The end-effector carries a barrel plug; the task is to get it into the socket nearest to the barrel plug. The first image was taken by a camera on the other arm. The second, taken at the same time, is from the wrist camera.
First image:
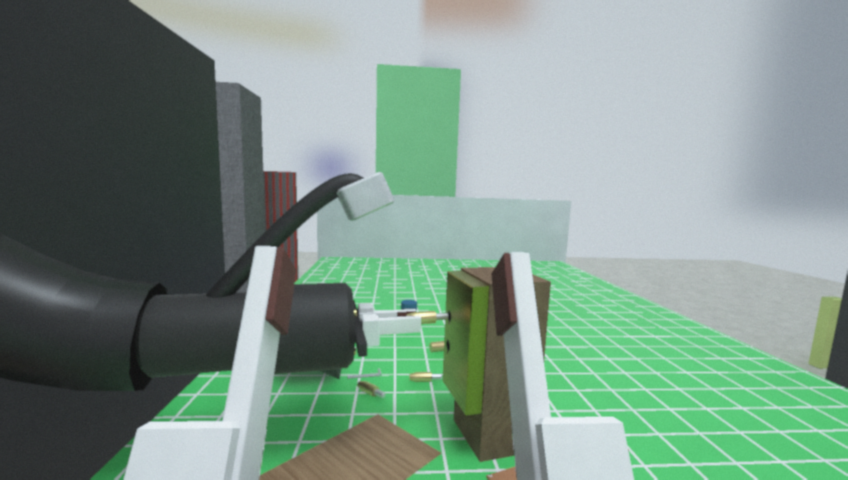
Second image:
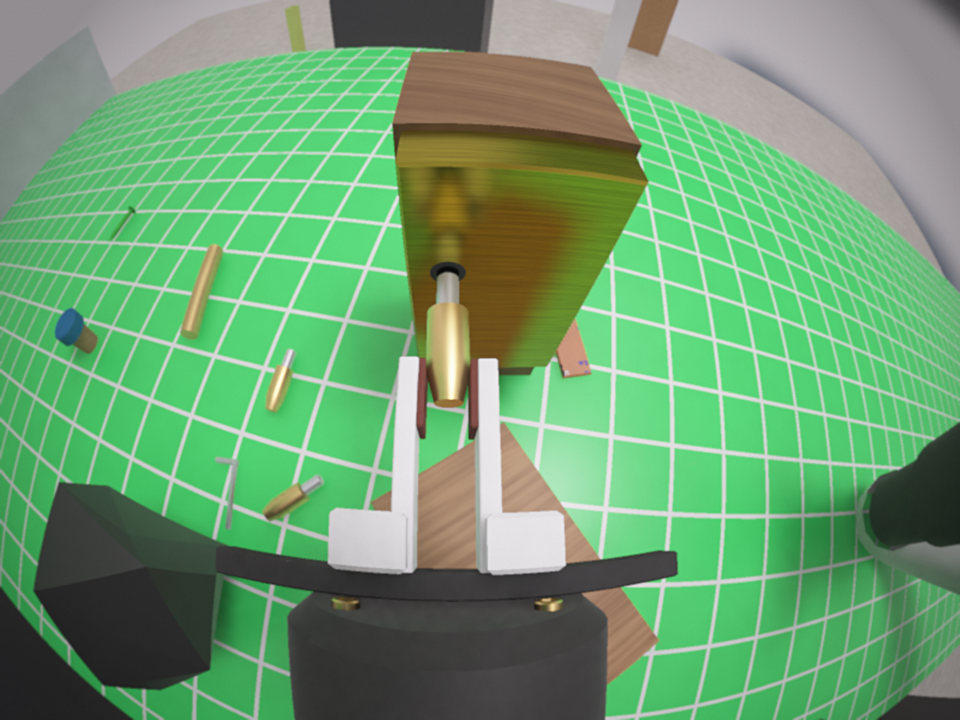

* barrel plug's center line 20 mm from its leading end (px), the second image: [448, 347]
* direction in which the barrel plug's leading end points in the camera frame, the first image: [0.96, -0.01, 0.29]
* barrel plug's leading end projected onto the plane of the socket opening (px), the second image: [447, 272]
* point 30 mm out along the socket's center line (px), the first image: [412, 318]
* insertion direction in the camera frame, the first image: [0.96, -0.01, 0.29]

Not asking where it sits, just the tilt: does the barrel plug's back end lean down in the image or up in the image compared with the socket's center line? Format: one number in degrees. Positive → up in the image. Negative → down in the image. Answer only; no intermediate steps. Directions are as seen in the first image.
0
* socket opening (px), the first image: [449, 316]
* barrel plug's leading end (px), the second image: [447, 277]
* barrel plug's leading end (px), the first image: [447, 316]

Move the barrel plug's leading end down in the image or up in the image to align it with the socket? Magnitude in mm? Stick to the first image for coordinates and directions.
0 mm

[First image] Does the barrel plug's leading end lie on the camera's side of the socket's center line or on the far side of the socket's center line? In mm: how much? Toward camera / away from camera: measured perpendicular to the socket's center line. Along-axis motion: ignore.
0 mm
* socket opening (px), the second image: [447, 272]
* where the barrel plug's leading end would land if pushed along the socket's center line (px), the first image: [449, 316]
